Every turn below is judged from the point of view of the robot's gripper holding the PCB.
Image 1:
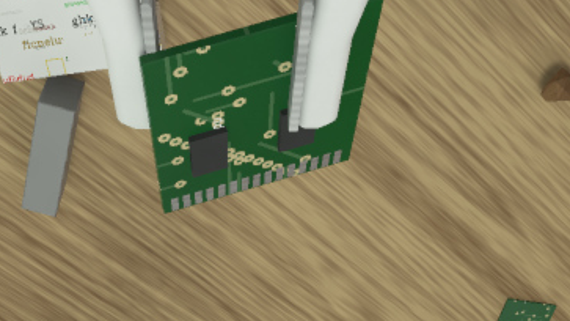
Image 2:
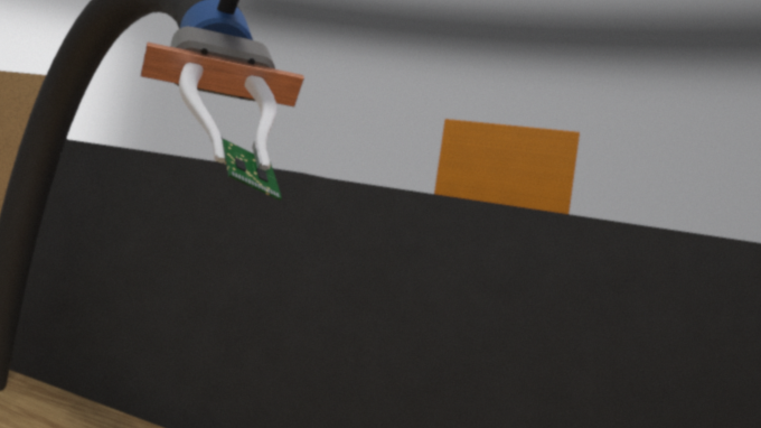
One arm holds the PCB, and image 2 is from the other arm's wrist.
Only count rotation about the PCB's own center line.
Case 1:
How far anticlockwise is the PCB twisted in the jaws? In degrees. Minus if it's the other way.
17.7
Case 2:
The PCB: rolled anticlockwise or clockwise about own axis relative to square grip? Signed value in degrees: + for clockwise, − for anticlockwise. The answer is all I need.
-17.7
